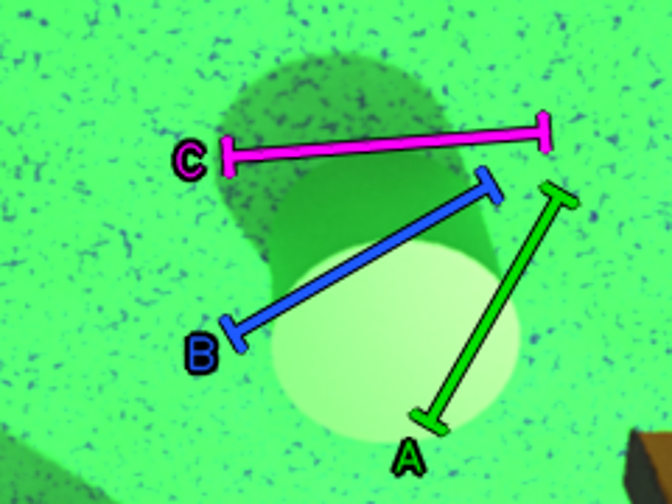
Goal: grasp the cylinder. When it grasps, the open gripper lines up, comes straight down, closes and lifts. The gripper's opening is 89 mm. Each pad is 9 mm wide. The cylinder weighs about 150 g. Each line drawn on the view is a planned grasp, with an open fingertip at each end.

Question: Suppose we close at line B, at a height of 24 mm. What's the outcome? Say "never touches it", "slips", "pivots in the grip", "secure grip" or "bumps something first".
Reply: secure grip
